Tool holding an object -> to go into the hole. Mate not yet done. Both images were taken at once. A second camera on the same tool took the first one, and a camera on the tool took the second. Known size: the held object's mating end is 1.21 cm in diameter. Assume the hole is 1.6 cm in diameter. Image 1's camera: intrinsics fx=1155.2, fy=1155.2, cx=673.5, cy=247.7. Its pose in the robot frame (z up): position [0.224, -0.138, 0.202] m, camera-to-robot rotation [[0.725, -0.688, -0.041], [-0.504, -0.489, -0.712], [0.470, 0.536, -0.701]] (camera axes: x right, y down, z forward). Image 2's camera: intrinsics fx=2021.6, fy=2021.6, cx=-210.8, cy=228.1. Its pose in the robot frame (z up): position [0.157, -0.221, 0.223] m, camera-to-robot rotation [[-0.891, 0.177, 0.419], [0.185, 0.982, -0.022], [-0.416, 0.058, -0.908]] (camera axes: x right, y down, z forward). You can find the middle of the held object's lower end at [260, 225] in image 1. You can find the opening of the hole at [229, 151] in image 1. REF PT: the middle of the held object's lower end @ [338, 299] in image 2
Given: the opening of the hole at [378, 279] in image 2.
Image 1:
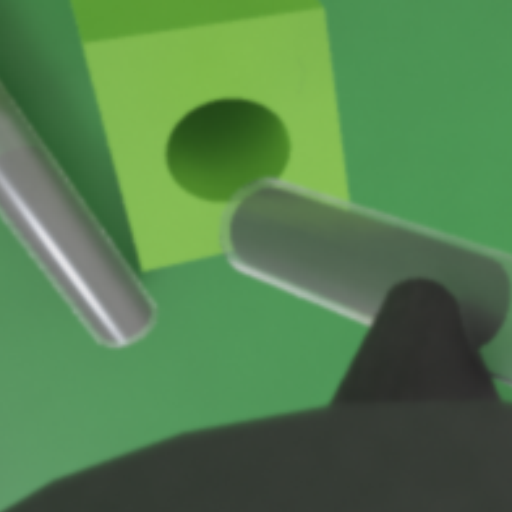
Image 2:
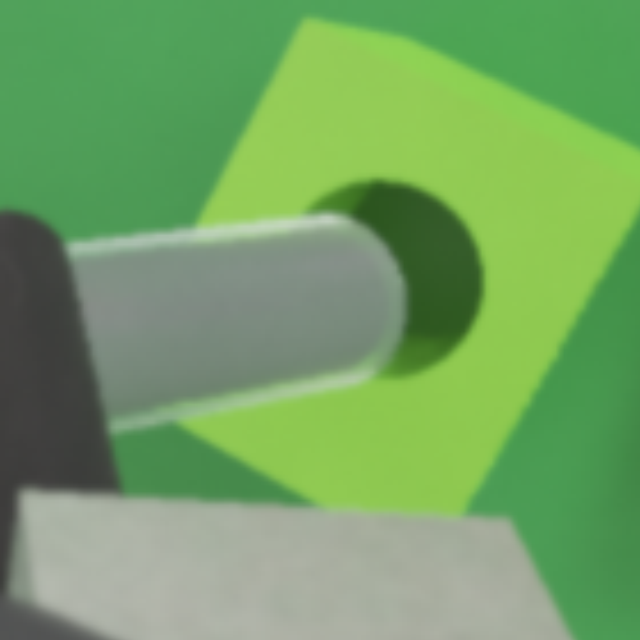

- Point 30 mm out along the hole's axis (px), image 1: [281, 275]
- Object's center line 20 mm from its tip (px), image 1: [358, 261]
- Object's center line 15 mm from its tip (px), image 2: [203, 320]
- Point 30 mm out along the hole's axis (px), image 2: [309, 316]
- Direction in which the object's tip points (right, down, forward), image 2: [0.77, -0.07, 0.64]
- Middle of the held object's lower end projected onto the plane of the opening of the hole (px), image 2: [378, 278]
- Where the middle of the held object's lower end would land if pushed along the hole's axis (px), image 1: [230, 152]
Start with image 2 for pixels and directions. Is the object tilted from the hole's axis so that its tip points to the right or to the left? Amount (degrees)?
26° right
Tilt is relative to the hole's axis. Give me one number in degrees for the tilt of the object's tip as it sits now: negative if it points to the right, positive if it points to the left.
-26°
